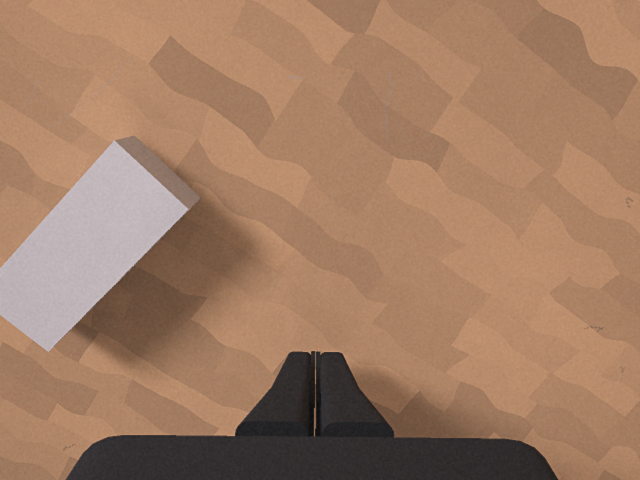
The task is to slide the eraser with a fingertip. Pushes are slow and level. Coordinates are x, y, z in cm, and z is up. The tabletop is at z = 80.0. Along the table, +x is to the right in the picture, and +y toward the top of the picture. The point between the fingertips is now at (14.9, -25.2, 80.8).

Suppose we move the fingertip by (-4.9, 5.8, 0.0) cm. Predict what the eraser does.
It slides, and turns counterclockwise by about 40° (seen from above).

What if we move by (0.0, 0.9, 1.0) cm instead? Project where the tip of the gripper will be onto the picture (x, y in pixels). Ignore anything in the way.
(315, 361)

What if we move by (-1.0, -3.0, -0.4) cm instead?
(284, 440)
